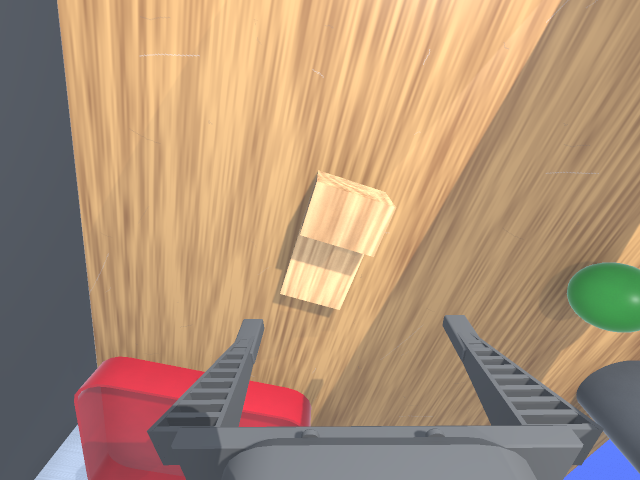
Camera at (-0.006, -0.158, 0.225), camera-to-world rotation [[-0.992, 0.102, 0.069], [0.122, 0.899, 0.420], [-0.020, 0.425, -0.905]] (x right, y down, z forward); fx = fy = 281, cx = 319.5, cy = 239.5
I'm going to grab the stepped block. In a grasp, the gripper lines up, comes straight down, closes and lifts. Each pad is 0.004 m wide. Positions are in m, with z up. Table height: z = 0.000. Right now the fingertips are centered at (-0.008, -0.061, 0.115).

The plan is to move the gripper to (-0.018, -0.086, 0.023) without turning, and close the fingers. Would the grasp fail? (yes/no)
no

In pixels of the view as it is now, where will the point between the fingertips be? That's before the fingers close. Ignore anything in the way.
(352, 211)
